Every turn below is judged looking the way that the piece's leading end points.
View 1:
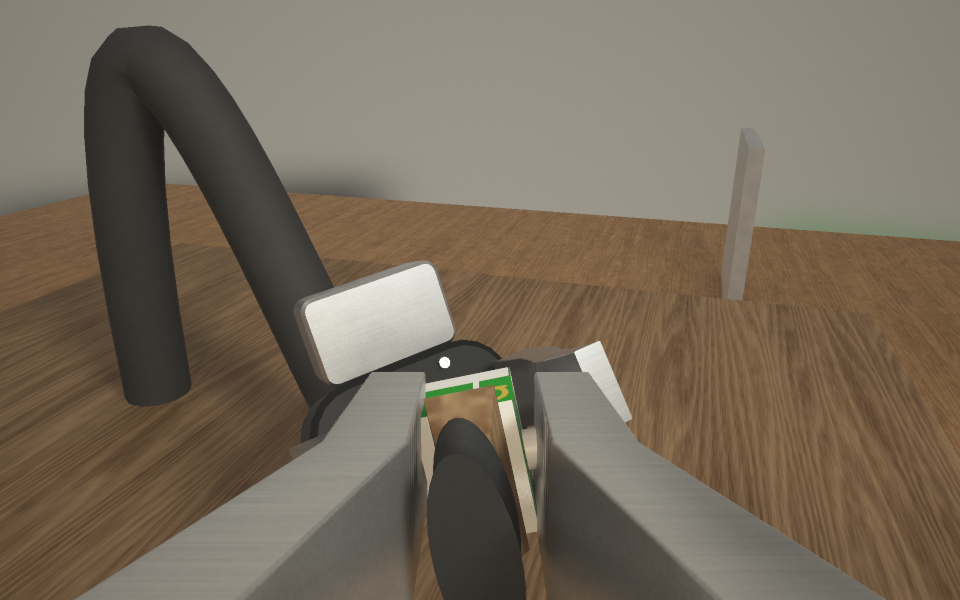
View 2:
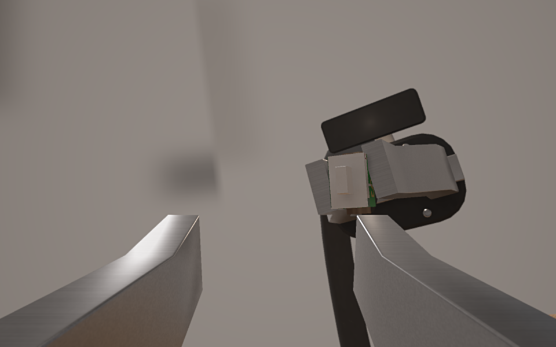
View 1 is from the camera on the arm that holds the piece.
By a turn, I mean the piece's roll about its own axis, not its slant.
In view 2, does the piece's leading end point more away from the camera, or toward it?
Toward
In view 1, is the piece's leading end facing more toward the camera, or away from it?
Away
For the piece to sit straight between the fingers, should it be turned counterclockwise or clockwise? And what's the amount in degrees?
11.8° clockwise
